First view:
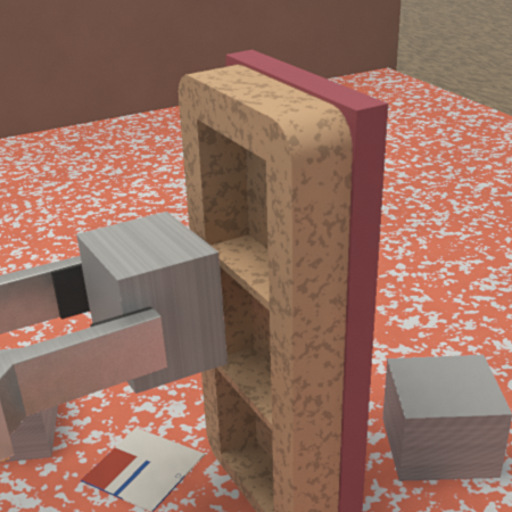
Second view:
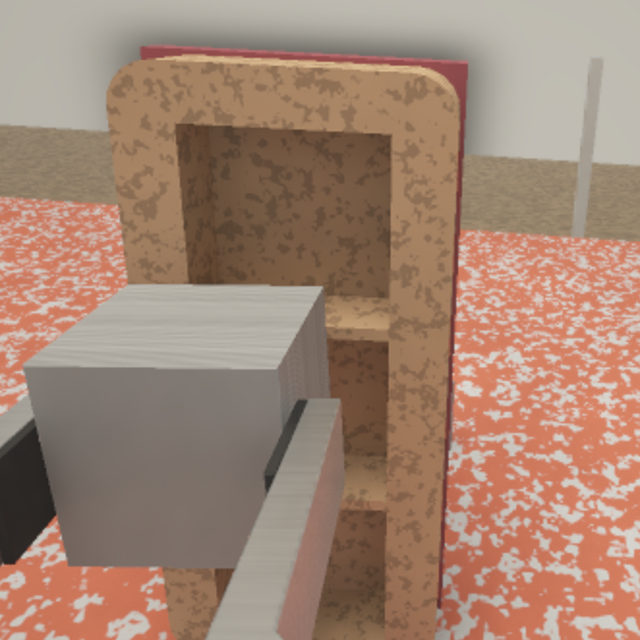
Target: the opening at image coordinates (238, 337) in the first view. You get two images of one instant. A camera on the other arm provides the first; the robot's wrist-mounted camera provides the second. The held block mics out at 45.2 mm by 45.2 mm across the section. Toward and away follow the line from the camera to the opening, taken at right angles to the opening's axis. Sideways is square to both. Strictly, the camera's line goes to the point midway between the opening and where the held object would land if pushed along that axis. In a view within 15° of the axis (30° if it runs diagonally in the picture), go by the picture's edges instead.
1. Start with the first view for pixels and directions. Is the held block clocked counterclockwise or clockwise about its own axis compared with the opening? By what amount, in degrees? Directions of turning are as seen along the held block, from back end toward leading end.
Counterclockwise, 2 degrees
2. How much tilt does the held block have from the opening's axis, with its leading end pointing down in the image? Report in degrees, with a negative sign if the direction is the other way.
0
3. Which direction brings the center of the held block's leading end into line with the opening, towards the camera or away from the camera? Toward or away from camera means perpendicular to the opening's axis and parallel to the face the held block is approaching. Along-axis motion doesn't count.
Away
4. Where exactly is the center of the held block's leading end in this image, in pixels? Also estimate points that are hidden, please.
[196, 285]
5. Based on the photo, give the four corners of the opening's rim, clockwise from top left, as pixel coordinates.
[206, 254], [269, 310], [272, 424], [213, 359]
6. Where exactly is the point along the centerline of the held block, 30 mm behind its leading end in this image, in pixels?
[122, 307]
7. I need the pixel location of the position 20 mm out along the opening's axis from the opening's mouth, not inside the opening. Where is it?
[191, 352]
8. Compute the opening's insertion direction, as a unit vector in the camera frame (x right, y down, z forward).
[0.90, -0.29, 0.33]
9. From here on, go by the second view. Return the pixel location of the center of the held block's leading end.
[235, 370]
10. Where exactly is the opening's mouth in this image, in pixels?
[294, 420]
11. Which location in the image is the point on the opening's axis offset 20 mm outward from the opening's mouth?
[272, 470]
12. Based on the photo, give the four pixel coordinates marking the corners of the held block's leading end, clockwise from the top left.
[128, 283], [323, 286], [334, 450], [155, 448]
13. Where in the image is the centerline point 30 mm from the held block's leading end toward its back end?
[182, 450]
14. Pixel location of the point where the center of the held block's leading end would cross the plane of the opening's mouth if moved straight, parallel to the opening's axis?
[251, 348]
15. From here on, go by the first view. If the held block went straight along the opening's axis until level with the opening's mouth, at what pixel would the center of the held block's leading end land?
[223, 278]
